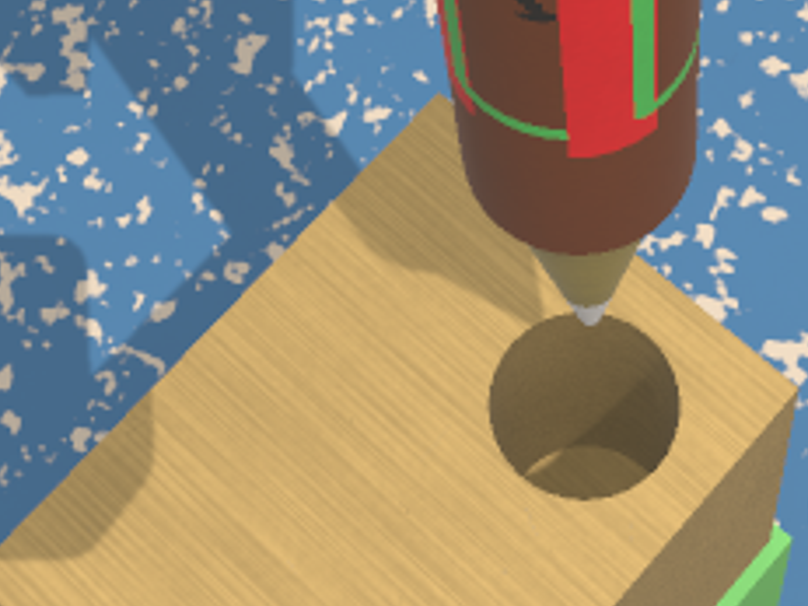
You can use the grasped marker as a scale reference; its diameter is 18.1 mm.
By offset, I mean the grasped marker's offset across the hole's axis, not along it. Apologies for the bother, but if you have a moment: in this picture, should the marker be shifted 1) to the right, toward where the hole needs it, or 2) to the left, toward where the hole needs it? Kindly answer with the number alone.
2
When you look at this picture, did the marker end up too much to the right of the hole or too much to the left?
right
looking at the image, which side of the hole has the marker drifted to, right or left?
right
